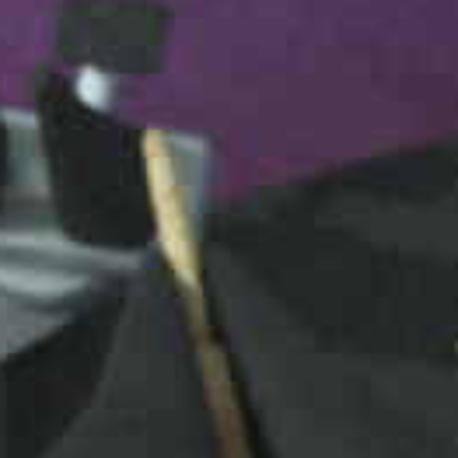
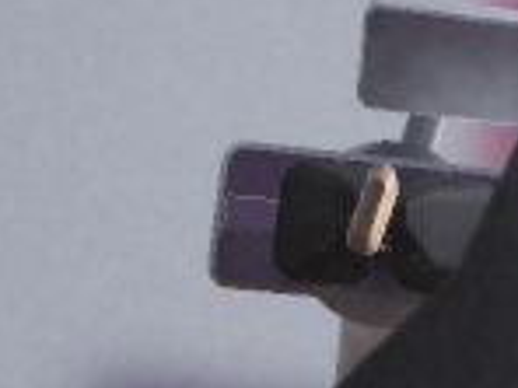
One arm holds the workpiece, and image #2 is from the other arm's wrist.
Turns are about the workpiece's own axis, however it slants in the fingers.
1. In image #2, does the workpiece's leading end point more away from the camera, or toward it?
toward
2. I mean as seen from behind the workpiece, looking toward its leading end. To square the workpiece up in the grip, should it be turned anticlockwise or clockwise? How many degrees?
13° clockwise
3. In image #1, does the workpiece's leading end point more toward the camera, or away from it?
away
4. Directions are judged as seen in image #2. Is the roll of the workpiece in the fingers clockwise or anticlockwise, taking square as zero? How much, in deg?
13° clockwise
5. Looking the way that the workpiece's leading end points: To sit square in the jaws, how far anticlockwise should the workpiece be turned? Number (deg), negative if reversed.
-13
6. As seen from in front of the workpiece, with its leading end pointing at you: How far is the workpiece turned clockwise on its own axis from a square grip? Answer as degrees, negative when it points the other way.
+13
